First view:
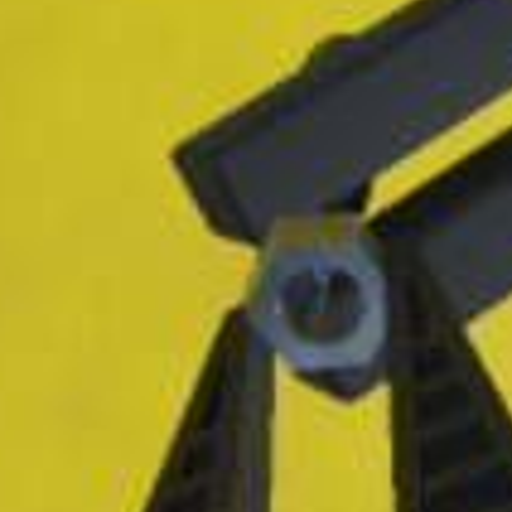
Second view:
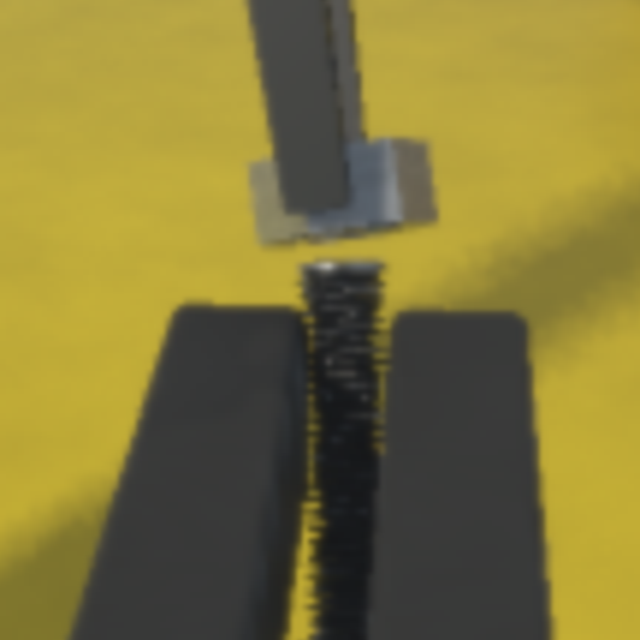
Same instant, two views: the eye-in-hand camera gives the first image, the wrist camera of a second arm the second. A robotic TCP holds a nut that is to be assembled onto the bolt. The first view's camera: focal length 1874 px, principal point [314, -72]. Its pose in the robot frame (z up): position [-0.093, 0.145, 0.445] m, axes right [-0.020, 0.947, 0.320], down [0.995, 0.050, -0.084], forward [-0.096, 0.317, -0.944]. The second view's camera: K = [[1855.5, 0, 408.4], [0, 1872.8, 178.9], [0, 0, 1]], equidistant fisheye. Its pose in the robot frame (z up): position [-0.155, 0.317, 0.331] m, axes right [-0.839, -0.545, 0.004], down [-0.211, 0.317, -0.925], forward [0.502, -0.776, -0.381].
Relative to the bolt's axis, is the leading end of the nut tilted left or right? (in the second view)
Right
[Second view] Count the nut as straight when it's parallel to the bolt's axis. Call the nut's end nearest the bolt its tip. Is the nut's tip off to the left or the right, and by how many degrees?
The right, 6°
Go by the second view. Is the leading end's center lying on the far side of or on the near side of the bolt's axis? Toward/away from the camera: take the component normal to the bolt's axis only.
Near side
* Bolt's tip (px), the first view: [283, 298]
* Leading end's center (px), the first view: [322, 274]
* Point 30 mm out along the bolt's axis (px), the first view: [240, 442]
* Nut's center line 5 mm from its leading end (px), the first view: [322, 297]
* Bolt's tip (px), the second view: [340, 264]
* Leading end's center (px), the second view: [349, 236]
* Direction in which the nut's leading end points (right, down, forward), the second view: [0.14, 0.99, -0.08]
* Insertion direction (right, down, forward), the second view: [0.04, 0.99, -0.13]
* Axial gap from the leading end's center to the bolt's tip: 1.7 mm
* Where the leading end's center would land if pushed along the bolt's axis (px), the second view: [350, 258]
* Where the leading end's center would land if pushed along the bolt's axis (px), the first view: [324, 267]
